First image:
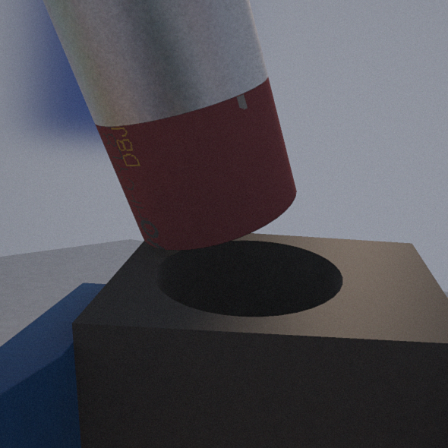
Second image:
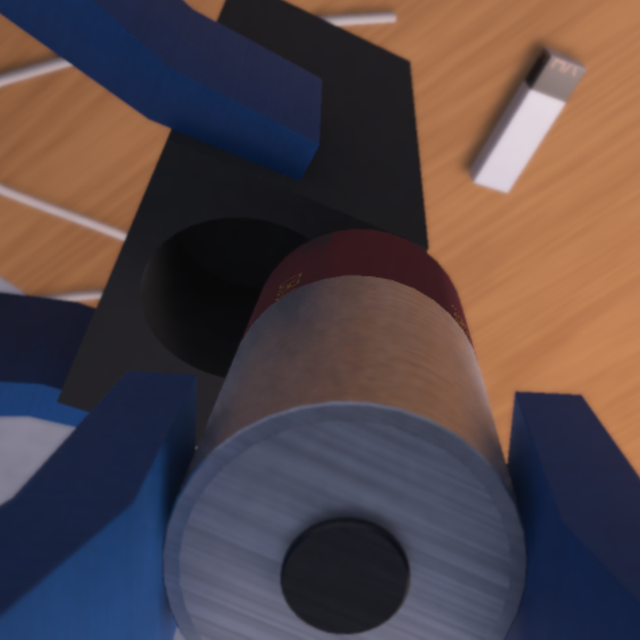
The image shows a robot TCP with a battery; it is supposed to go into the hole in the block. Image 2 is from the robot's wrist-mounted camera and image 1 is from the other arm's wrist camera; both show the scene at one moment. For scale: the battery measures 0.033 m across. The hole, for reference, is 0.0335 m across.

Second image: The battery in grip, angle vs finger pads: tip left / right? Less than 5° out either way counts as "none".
none
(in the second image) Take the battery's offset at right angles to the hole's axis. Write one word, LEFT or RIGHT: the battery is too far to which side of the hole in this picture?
RIGHT
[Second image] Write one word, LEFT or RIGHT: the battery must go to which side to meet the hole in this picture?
LEFT
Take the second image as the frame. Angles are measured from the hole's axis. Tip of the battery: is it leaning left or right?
Right.
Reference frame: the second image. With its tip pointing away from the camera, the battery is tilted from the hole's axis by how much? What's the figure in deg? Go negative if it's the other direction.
+19
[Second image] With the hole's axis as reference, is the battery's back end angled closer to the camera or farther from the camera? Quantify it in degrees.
closer, 19°
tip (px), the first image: (220, 209)
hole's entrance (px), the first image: (251, 272)
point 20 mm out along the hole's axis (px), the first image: (256, 163)
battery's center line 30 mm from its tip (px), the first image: (172, 64)
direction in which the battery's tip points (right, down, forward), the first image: [0.21, 0.87, 0.44]
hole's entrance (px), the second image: (245, 304)
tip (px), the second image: (360, 330)
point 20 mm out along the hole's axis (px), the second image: (228, 390)
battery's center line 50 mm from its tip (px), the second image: (349, 504)
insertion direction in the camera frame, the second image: [-0.03, -0.55, 0.83]
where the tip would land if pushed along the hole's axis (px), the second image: (360, 304)
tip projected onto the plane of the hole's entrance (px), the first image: (219, 238)
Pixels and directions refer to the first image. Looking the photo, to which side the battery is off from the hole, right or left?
Left
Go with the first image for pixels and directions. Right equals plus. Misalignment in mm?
-6 mm
